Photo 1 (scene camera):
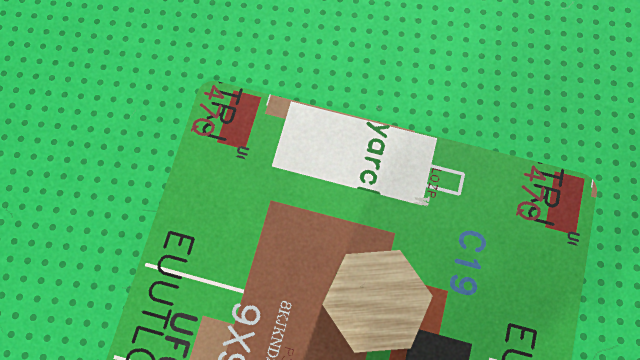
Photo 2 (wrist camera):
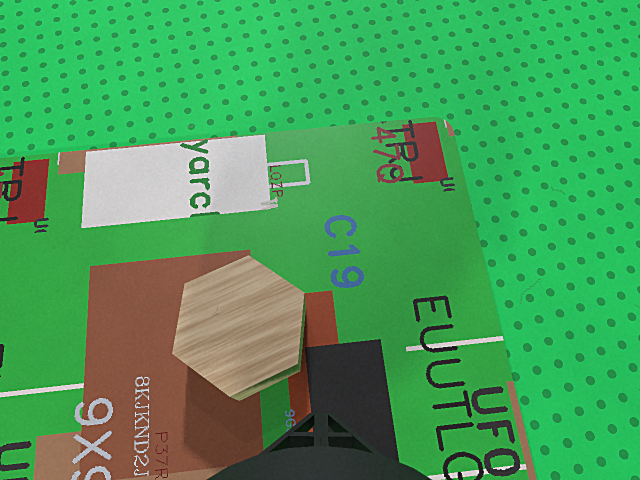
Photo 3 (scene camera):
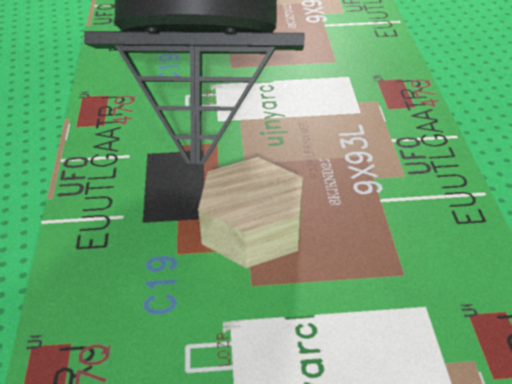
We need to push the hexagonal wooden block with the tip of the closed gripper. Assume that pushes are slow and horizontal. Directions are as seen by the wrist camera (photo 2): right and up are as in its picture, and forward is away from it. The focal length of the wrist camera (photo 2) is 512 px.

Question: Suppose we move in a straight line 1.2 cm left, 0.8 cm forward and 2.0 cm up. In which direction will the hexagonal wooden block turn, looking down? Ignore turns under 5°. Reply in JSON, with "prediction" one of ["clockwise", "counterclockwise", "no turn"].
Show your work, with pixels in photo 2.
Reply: The push goes from (321, 418) to (287, 352).
In photo 2, it goes mostly up.
The center of mass is at (243, 328).
The push's line passes right of the center of mass.
Pushing up, right of the center of mass, turns it counterclockwise.
Answer: {"prediction": "counterclockwise"}

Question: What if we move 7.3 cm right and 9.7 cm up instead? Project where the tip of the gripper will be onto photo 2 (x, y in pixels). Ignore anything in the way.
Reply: (542, 125)

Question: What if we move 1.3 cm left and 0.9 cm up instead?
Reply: (282, 390)

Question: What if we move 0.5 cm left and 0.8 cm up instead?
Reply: (306, 393)

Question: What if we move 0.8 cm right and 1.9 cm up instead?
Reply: (346, 360)

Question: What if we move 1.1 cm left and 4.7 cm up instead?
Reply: (287, 276)

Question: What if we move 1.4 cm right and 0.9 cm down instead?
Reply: (363, 444)

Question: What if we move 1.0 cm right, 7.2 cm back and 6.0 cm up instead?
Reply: (372, 237)
